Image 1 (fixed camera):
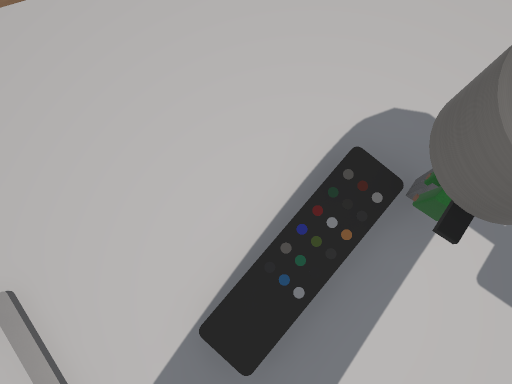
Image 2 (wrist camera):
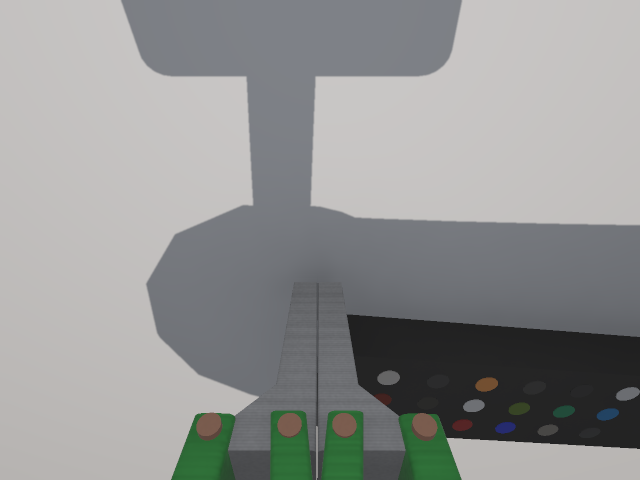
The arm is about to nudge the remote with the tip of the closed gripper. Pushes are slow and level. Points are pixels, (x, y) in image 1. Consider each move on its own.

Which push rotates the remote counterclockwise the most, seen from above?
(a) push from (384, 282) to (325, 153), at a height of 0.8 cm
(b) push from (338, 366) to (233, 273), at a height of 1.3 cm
(a)

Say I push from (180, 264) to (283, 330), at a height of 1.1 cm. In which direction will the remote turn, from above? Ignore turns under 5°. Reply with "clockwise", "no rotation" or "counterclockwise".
counterclockwise

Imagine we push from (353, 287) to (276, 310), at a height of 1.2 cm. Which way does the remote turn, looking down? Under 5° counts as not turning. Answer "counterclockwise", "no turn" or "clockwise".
clockwise

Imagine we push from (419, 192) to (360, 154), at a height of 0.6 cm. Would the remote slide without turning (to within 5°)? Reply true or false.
false

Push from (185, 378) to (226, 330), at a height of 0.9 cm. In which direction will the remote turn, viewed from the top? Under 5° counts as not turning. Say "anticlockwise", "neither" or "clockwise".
neither

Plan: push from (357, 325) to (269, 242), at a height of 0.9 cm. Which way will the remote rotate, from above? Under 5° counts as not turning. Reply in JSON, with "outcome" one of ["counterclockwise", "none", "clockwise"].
{"outcome": "clockwise"}

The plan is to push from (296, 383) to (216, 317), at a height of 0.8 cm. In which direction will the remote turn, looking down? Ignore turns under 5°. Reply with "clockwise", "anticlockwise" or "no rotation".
clockwise

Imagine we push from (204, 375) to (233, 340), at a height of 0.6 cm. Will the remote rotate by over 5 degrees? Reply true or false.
false

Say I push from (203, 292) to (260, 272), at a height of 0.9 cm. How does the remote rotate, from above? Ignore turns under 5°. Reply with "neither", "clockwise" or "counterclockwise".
counterclockwise

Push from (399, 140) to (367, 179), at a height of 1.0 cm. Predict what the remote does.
It slides along with almost no turn.

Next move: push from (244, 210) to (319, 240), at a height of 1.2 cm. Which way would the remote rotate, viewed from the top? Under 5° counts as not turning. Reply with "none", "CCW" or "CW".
CW

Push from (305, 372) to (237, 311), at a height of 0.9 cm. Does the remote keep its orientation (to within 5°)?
No.
